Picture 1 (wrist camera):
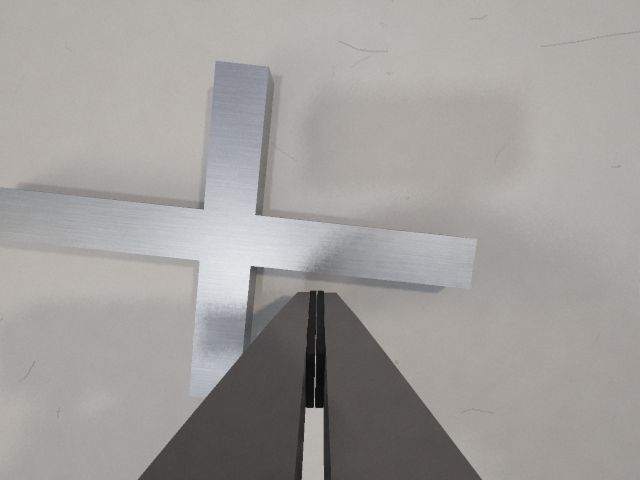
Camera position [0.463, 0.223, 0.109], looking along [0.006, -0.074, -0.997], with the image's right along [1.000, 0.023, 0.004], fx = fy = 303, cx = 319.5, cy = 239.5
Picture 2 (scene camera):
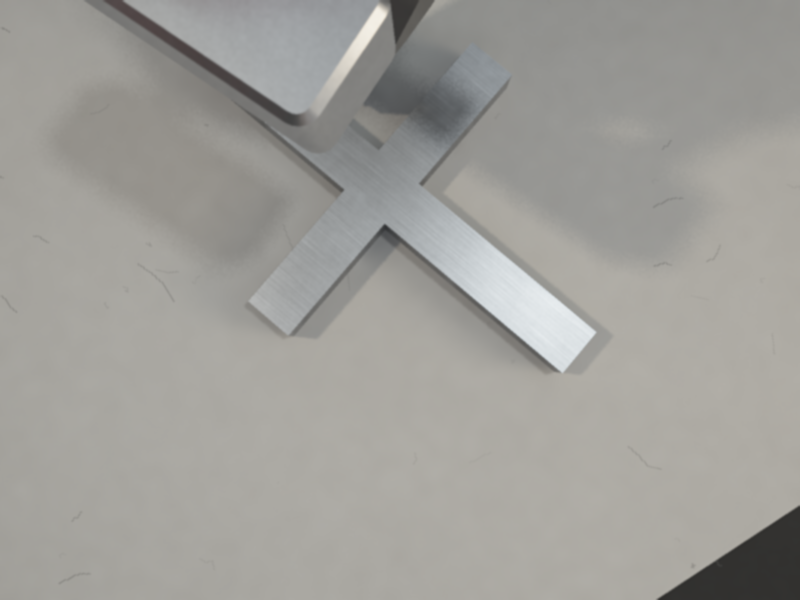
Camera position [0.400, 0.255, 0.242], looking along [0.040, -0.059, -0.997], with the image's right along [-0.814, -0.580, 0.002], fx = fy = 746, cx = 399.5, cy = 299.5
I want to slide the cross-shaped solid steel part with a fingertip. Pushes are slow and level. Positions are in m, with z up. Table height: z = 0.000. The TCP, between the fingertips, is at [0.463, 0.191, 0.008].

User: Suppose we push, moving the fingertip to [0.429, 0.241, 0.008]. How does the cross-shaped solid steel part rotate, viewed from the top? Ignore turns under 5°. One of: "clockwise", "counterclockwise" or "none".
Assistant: counterclockwise
